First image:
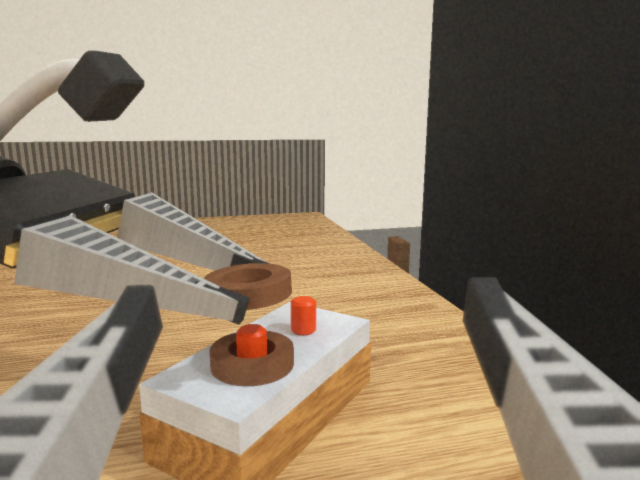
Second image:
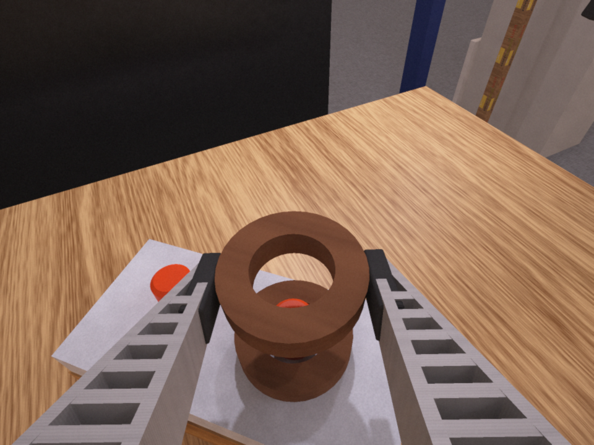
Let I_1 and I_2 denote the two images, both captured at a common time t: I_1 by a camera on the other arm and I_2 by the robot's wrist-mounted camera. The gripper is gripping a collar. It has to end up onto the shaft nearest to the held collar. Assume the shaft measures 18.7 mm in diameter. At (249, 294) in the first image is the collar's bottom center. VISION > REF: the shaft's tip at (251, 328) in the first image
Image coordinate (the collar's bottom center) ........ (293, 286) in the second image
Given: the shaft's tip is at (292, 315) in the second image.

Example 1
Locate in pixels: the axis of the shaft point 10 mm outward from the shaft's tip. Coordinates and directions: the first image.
(250, 313)
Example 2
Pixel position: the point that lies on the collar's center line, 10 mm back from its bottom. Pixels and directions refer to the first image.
(247, 278)
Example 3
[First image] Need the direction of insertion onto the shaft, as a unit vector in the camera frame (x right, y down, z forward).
[0.00, 0.97, 0.24]
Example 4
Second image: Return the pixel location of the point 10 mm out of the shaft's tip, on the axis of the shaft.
(291, 303)
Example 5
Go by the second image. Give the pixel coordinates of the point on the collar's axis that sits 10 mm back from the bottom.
(292, 271)
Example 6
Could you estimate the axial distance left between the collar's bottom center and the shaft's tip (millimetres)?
23 mm
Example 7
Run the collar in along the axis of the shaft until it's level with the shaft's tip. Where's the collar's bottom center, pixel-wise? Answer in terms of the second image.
(295, 316)
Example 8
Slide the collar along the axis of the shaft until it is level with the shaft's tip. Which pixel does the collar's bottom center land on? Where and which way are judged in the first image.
(250, 329)
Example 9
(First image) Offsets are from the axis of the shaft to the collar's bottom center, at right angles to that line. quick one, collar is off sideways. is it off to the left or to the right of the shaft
to the left
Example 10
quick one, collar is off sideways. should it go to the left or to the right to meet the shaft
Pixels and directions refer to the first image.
to the right
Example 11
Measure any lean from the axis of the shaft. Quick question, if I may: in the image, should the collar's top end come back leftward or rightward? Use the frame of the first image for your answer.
It should come back 3° rightward.
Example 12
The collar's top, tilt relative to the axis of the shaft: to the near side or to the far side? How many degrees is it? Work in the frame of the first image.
Far side, 1 deg
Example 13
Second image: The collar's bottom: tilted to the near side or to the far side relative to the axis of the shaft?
Far side
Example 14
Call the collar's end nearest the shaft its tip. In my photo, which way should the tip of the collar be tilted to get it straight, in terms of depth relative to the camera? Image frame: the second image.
Toward the camera
